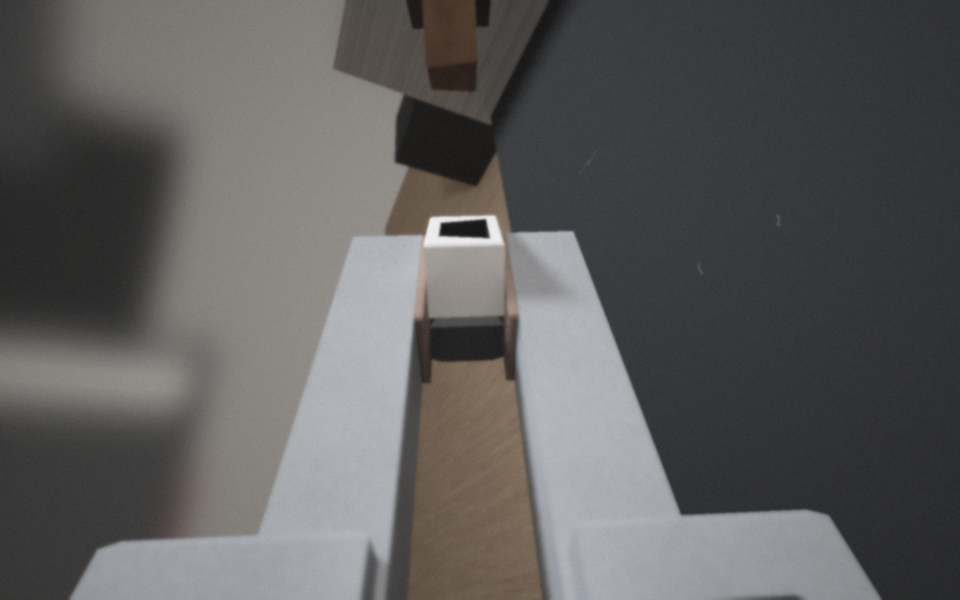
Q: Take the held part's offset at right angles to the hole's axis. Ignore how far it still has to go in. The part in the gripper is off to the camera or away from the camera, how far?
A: To the camera, 1.9 mm.

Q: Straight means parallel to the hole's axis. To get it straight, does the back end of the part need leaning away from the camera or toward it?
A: Toward the camera

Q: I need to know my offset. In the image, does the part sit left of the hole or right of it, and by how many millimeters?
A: Left of it, 1.1 mm

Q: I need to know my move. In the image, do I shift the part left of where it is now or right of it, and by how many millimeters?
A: Right of it, 1.1 mm

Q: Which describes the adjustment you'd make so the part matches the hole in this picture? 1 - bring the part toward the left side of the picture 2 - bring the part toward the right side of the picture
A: 2
